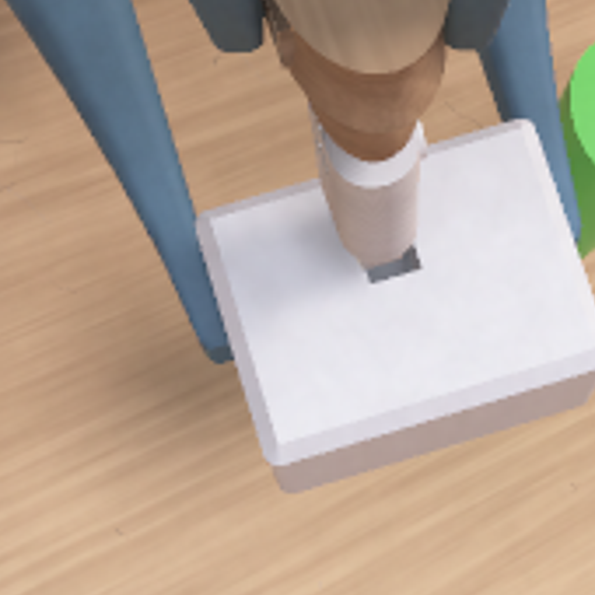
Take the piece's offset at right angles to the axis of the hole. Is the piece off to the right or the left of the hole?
It's off to the left.
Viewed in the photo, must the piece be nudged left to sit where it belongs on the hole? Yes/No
No
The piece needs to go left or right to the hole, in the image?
Right
